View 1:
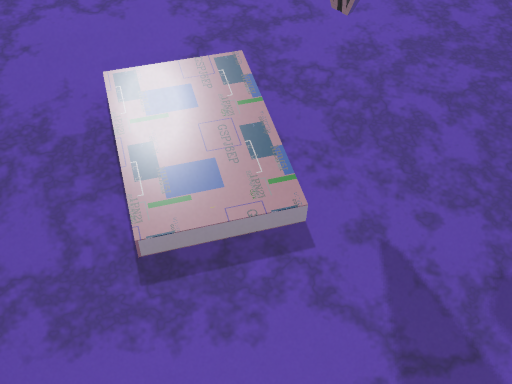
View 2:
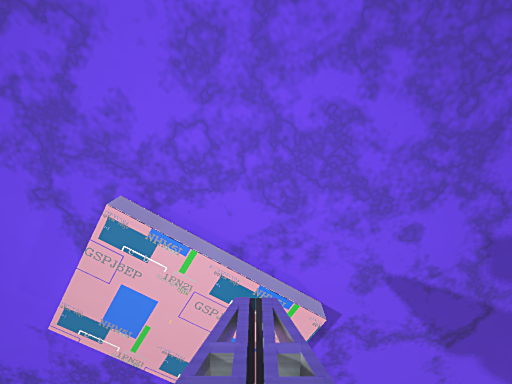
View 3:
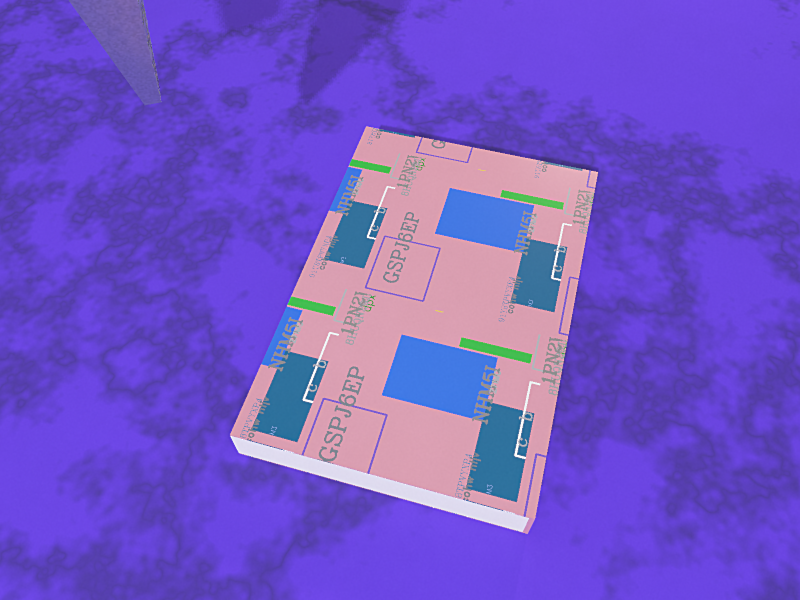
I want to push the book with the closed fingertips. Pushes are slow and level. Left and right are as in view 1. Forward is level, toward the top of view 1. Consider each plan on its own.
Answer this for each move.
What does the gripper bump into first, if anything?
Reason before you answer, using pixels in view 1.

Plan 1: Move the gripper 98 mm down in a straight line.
Path of the gripper's tip: (342, 9) to (326, 112)
Height above the table: 110 mm to 12 mm
Nothing is in the way.
Answer: Nothing

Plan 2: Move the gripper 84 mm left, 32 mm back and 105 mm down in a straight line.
Path of the gripper's tip: (342, 9) to (224, 144)
Height above the table: 110 mm to 6 mm
After 120 mm, a finger hits the book at (233, 129).
Answer: The book
